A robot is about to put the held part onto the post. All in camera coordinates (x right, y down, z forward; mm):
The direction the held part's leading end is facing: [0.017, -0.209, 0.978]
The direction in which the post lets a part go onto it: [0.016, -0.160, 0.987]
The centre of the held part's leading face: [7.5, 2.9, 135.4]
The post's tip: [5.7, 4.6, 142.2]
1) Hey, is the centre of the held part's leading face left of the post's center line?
No

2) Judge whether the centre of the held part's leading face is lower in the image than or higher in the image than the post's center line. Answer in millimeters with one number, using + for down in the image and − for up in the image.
-2.7

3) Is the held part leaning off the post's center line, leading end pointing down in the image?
No

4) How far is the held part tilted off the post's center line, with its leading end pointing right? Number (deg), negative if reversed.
0
